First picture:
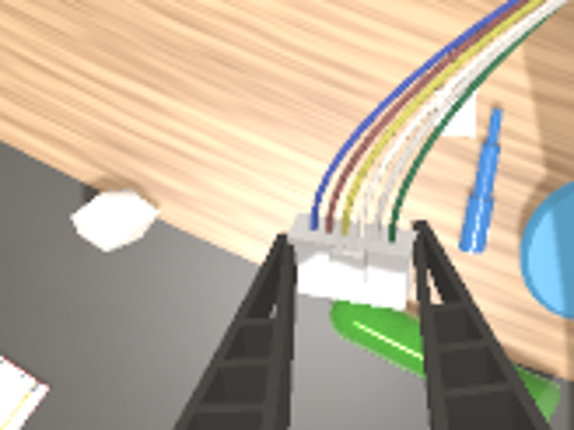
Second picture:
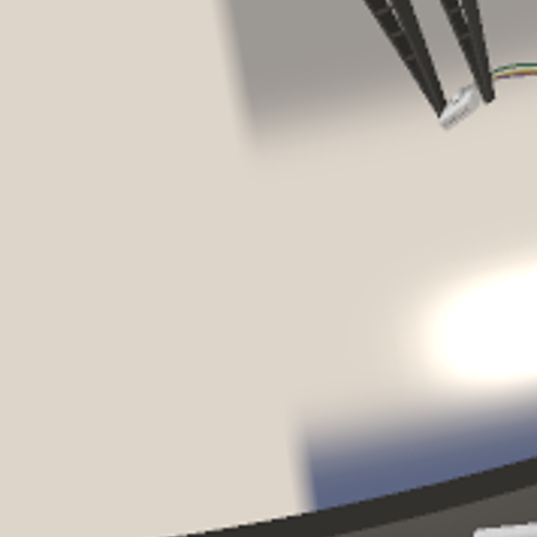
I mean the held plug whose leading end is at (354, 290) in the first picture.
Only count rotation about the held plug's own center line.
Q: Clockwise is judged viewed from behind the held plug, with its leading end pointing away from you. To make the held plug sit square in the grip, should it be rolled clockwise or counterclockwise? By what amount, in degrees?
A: counterclockwise, 16°
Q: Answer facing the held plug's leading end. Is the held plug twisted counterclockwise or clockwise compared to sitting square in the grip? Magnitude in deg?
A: counterclockwise, 16°
